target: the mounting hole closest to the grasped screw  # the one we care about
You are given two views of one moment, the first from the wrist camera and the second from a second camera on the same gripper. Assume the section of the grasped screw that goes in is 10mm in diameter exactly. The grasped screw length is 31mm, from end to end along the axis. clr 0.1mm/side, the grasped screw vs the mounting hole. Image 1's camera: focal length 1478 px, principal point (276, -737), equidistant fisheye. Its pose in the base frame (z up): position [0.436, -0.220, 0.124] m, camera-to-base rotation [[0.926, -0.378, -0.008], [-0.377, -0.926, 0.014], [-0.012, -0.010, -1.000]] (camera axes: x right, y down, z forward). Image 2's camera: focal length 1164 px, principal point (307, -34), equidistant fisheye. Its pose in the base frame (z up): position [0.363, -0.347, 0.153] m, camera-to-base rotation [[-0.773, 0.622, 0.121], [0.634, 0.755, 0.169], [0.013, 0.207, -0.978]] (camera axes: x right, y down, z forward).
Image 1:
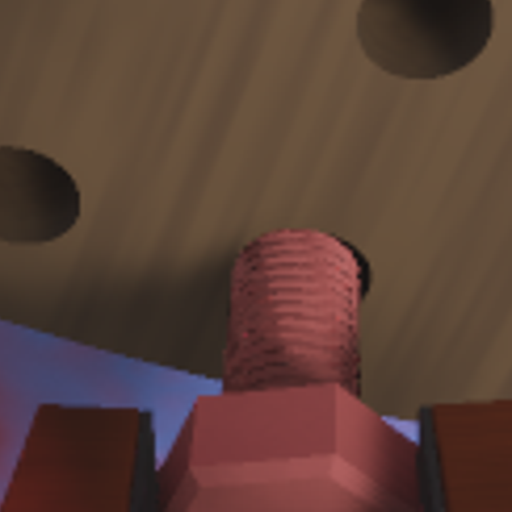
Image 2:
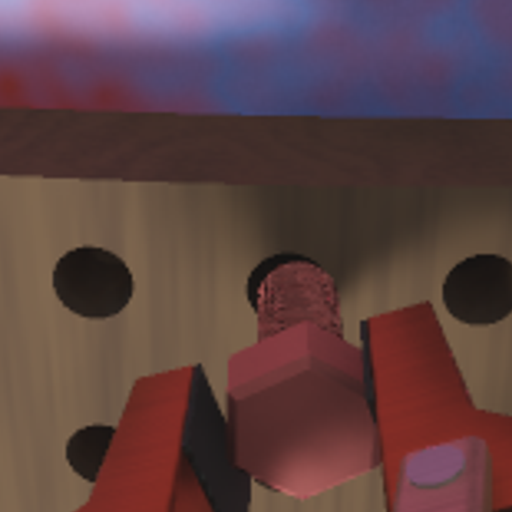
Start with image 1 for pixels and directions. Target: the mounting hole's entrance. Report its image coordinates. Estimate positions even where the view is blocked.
(307, 278)

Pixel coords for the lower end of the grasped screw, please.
(295, 270)

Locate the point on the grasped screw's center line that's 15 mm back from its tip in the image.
(291, 391)

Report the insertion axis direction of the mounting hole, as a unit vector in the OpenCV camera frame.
[0.01, 0.01, 1.00]

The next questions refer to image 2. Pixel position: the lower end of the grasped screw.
(298, 296)

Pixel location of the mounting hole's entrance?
(287, 289)

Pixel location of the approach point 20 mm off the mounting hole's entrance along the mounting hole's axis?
(287, 375)

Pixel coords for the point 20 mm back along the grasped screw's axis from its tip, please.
(302, 380)

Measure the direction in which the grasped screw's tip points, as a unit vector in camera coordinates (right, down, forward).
[-0.03, -0.19, 0.98]

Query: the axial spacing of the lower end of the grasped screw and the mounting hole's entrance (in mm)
0.3

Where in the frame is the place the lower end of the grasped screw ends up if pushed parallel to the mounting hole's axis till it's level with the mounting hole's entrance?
(298, 295)

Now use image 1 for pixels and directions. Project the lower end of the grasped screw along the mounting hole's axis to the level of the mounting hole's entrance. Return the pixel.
(295, 268)

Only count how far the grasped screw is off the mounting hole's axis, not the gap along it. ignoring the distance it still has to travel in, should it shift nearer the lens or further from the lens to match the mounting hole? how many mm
further from the lens, 1.1 mm

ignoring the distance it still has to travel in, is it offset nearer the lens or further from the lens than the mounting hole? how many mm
nearer the lens, 1.1 mm

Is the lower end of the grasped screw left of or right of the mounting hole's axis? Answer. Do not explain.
Left

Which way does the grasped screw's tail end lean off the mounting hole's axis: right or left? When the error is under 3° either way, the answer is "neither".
neither

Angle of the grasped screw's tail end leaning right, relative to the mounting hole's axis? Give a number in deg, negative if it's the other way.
-1
